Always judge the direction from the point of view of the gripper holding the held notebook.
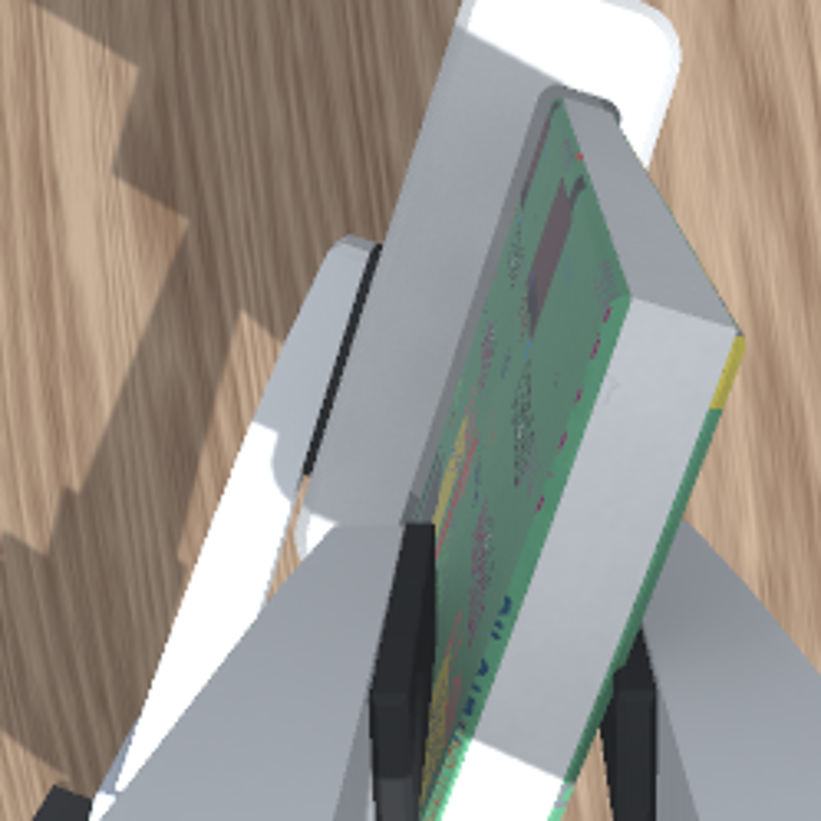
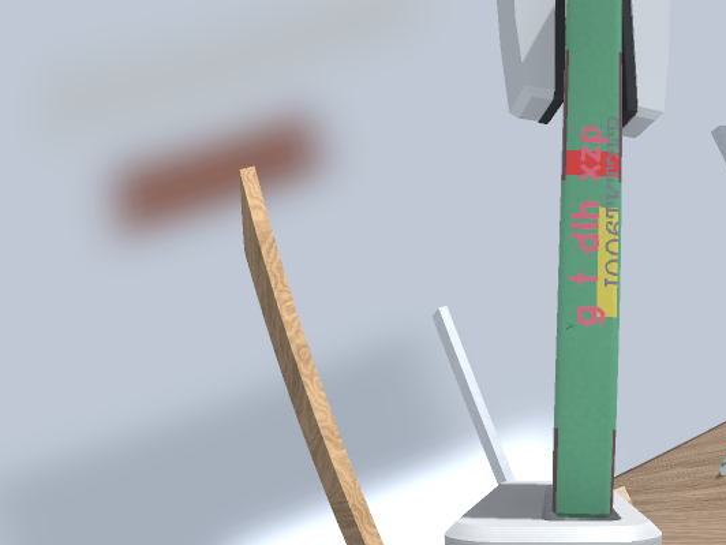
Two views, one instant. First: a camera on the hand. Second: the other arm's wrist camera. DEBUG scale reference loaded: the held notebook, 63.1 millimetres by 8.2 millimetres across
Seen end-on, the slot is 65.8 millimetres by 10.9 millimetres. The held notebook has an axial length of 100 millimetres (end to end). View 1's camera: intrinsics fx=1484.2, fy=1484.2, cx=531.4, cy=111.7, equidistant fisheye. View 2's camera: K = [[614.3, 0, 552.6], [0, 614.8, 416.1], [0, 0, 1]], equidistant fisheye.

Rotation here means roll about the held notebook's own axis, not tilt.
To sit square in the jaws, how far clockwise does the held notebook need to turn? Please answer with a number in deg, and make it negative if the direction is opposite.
-19

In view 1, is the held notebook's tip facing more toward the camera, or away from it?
Away

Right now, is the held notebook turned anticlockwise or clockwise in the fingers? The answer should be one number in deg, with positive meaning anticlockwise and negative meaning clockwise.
-19
